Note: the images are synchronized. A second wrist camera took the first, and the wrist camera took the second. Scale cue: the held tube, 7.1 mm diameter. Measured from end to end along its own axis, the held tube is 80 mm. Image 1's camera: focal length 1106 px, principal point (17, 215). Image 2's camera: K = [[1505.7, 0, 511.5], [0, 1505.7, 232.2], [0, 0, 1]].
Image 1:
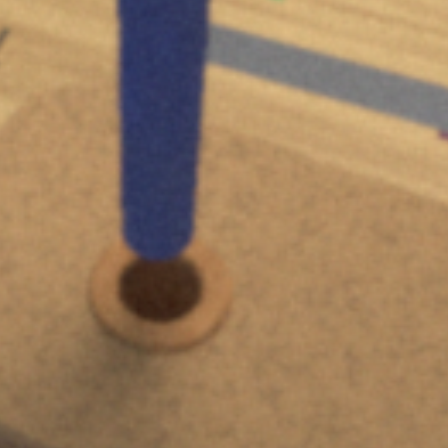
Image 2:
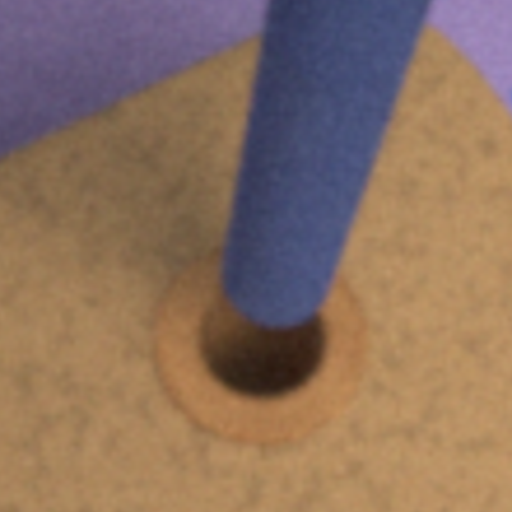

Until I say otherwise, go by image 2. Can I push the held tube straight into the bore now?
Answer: Yes. It's lined up and straight, so push it straight in.
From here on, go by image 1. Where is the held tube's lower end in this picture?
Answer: (157, 230)
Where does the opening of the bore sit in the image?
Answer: (159, 285)
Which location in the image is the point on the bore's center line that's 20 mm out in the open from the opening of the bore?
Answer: (163, 164)
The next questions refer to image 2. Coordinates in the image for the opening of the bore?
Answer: (262, 335)
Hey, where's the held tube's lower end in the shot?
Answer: (276, 274)
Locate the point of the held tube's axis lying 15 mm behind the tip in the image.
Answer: (303, 173)
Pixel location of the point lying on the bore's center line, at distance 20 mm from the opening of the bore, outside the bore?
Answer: (294, 219)
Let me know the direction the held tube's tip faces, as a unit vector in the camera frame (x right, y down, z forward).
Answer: [-0.24, 0.40, 0.89]
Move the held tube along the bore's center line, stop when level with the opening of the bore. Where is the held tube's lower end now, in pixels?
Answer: (261, 328)
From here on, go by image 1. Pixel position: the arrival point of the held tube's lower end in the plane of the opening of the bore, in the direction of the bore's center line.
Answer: (156, 287)
